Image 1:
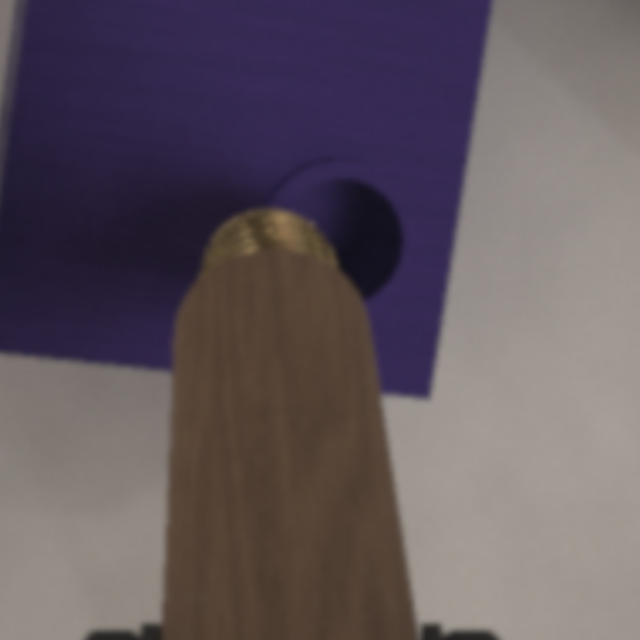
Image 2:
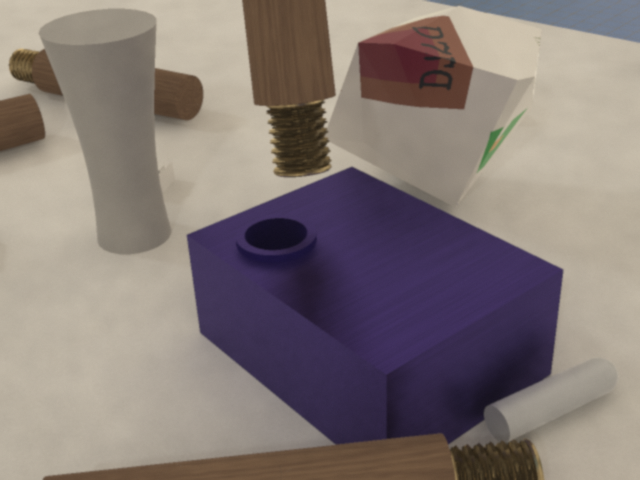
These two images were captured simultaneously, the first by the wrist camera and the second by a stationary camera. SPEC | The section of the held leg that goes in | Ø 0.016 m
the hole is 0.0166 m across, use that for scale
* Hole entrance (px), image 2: (275,233)
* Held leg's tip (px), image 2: (302,171)
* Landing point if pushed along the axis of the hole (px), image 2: (305,215)
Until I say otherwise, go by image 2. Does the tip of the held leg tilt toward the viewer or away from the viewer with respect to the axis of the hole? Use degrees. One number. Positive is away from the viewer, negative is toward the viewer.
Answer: -15.9
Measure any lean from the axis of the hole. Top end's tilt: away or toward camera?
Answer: away
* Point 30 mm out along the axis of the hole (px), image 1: (401,288)
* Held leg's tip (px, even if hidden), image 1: (268,268)
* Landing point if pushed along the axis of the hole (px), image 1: (248,248)
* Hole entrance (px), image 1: (340,242)
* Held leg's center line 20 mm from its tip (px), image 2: (294,95)
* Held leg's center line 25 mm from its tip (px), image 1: (273,365)
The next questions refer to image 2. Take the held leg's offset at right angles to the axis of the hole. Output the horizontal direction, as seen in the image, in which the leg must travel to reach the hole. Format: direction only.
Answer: left
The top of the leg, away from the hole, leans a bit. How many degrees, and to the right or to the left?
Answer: 2.8° to the left
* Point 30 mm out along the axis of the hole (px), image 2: (267,128)
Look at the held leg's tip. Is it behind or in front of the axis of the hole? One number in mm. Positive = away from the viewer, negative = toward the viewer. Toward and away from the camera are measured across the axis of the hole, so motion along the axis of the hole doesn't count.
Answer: 8.5
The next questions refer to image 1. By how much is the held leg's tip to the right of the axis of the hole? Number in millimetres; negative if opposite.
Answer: -11.8
